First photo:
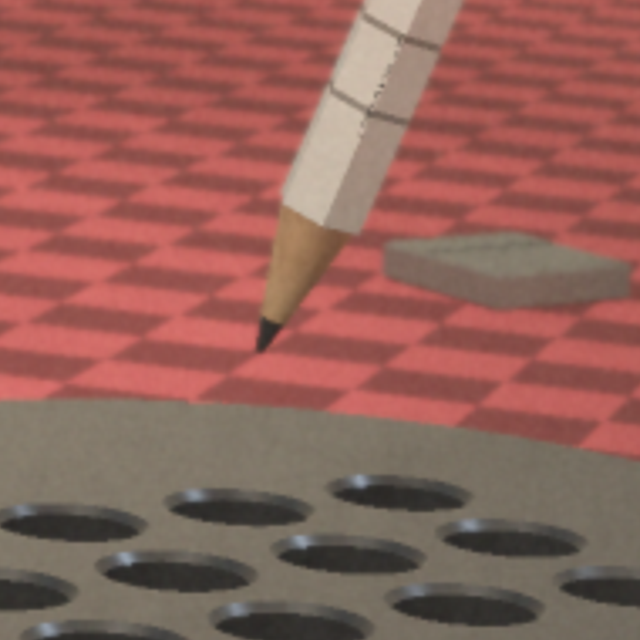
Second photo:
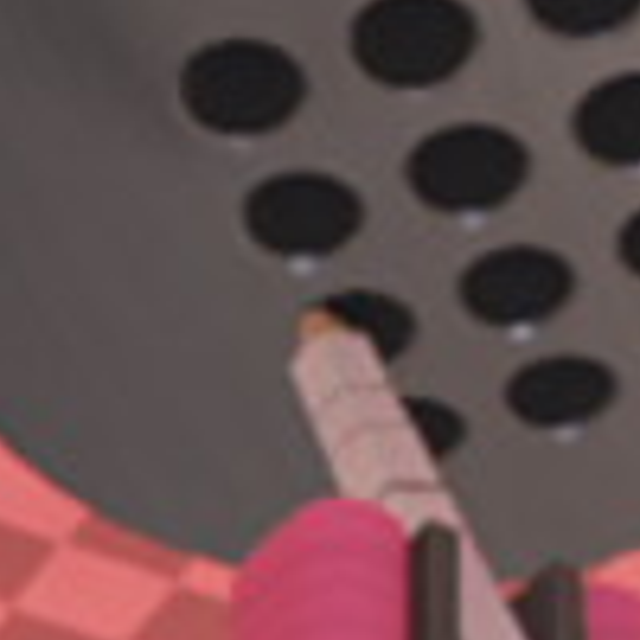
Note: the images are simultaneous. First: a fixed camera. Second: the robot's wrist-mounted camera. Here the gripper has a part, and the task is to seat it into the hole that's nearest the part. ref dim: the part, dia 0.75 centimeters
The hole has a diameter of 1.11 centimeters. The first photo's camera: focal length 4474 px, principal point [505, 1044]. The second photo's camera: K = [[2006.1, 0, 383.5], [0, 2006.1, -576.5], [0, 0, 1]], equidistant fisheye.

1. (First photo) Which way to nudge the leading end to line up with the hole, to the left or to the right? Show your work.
Leading end at [258, 352], hole at [238, 507]
Gap along the axis ≈ 12.8 mm
Pushed straight in, it lands at [249, 508]
Its miss has a component of 10.7 px to the right
Scale that way ≈ 12.37 px/mm
Offset = 10.7 / 12.37 = 0.9 mm
Final answer: Left
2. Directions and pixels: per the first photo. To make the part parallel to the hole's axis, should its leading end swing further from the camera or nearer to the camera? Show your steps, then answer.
If it were straight, the part would be seen about 78° from end-on
It's seen about 74° from end-on
Its tail end leans 78 - 74 = 4° nearer to the camera, so its leading end points further from the camera
Final answer: Nearer
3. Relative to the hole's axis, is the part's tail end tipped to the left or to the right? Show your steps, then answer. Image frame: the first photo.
Leading end at [258, 352]
20 mm back along its center line: [358, 125]
If it were straight, that would be at [273, 100]
The difference has a component of 85.9 px to the right
At about 12.77 px/mm, that's 85.9 / 12.77 = 6.7 mm
Its tail end leans asin(6.7 / 20) = 20° that way, so its leading end points to the left
Final answer: Right
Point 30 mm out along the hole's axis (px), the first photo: [260, 134]
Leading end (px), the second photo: [308, 307]
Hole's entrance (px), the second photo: [301, 221]
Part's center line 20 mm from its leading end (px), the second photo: [355, 410]
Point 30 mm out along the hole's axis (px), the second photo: [307, 455]
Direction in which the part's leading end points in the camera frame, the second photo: [-0.22, 0.00, 0.98]
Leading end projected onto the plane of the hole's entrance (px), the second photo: [305, 214]
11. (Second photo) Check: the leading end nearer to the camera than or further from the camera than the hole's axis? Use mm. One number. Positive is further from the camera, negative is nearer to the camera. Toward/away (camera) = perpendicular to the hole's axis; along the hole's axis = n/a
-0.8
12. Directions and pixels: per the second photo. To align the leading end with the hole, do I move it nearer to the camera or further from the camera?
Further
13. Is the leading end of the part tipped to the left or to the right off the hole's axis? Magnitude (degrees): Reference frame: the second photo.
10 deg left
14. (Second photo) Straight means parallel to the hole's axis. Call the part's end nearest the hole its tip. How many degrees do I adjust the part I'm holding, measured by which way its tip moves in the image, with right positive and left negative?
10°
